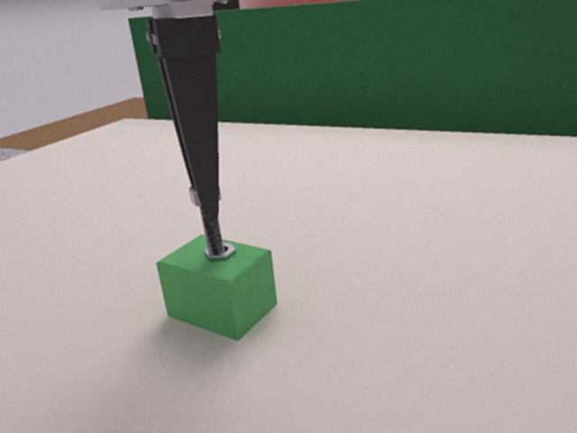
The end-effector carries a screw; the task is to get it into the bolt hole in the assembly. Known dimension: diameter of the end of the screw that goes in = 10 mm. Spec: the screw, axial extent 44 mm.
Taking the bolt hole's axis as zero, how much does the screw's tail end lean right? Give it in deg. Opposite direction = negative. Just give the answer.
-1

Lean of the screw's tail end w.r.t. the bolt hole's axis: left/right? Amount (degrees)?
1° left

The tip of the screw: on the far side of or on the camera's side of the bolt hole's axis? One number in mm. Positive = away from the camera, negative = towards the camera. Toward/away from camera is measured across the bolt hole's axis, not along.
-3.4
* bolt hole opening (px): (219, 249)
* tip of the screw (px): (216, 252)
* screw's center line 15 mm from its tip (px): (212, 230)
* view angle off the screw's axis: 61°
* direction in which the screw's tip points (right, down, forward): [0.10, 0.89, 0.45]

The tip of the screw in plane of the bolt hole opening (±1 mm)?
yes
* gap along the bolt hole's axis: 0.4 mm
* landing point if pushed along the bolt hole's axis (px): (216, 252)
